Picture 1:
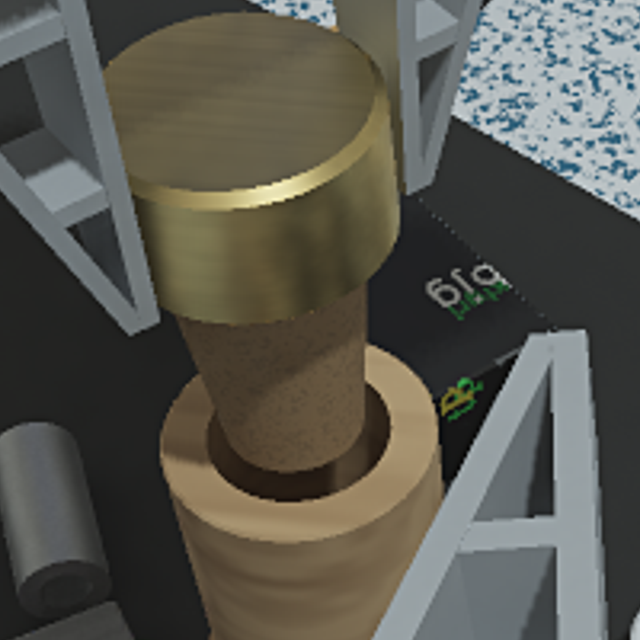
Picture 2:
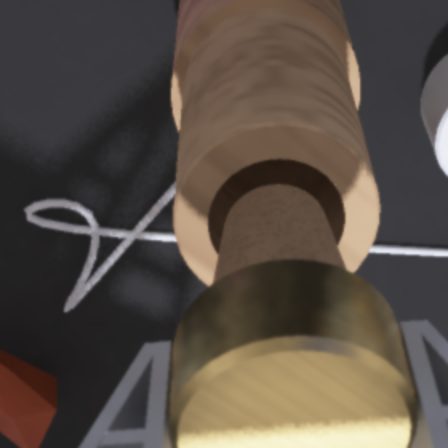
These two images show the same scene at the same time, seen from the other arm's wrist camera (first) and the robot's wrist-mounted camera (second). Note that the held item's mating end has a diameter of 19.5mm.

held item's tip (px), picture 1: [294, 418]
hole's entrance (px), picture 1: [298, 430]
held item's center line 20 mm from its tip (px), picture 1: [267, 279]
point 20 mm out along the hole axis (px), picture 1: [272, 295]
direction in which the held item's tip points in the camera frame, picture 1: [0.01, 0.59, 0.81]
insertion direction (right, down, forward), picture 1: [0.01, 0.59, 0.81]
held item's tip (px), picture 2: [275, 232]
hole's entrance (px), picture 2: [276, 224]
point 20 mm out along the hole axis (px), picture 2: [283, 309]
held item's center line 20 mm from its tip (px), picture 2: [283, 319]
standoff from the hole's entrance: 2.1 mm
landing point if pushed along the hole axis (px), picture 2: [275, 224]
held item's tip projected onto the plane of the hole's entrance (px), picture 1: [297, 431]
